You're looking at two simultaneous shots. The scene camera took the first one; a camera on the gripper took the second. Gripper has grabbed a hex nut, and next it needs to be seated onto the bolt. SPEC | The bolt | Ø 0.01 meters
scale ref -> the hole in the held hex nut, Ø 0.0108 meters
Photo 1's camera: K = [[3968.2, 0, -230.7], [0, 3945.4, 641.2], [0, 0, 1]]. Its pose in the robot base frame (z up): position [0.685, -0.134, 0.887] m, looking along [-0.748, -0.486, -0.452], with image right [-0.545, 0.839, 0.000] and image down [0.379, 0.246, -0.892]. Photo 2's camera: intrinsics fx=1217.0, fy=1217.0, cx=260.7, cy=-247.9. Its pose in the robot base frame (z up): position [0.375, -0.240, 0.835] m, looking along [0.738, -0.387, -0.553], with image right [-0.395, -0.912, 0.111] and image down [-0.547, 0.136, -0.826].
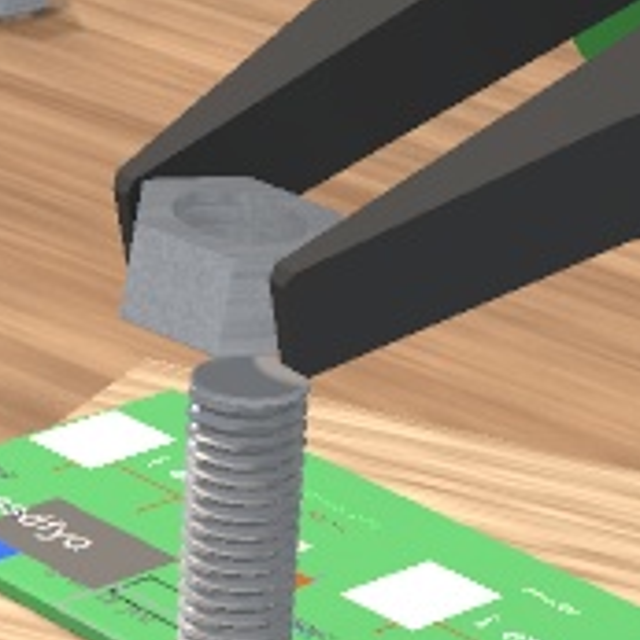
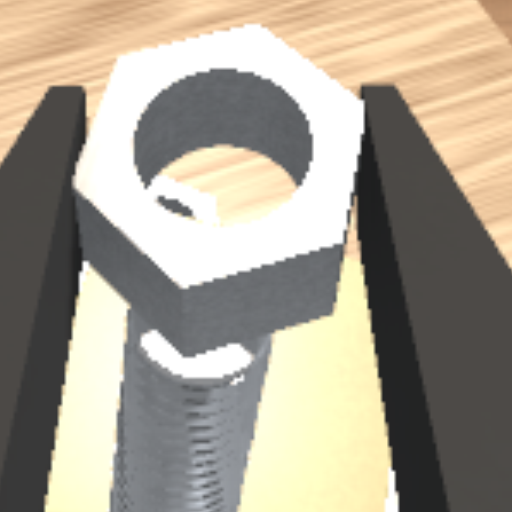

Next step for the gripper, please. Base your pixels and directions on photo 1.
Tilt the hex nut's top 7 degrees left, pivoting on its leading end. Shift the hex nut 2.5 mm right and 1.2 mm away from the camera. Then slide it straight on.

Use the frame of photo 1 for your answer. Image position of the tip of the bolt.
[249, 376]

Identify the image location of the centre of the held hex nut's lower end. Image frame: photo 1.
[221, 314]

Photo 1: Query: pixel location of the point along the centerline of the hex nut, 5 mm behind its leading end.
[232, 257]

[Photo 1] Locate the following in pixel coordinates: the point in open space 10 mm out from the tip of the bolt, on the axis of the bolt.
[256, 261]

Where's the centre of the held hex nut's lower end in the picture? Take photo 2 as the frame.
[222, 220]

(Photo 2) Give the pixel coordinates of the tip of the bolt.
[202, 309]

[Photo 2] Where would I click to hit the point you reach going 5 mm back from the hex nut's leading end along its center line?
[223, 176]

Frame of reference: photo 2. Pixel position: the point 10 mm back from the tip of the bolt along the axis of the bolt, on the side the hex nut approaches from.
[216, 215]

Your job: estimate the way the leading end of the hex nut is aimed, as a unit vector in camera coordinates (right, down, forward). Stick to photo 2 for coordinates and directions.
[-0.02, 0.78, 0.62]

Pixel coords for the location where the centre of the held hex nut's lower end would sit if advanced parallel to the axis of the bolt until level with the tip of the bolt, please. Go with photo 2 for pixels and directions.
[214, 273]

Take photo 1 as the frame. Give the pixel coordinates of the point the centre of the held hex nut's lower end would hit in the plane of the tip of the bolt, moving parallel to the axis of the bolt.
[218, 380]
